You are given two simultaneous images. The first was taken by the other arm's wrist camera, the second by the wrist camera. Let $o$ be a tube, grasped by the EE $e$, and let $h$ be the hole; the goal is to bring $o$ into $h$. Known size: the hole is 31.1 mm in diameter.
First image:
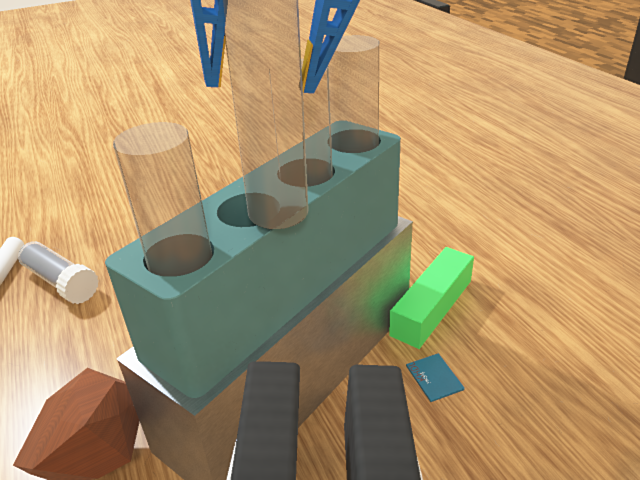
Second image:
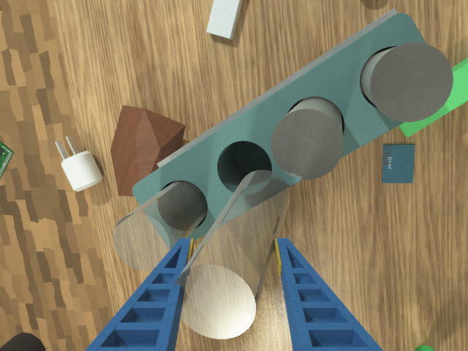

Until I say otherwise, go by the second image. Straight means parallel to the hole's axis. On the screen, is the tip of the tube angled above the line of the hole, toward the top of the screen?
Yes

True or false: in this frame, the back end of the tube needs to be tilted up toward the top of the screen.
True

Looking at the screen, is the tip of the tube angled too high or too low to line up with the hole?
Too high

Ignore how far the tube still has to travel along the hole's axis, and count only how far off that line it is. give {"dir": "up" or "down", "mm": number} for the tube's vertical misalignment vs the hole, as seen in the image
{"dir": "down", "mm": 12.9}

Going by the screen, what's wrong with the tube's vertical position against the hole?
It's low

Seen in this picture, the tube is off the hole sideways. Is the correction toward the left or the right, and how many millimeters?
Toward the left, 11.9 mm

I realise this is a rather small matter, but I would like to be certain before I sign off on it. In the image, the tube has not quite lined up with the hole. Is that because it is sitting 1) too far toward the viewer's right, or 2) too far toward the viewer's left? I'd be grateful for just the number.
1

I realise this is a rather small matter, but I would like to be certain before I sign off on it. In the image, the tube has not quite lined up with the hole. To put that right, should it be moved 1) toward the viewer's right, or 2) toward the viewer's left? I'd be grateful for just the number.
2
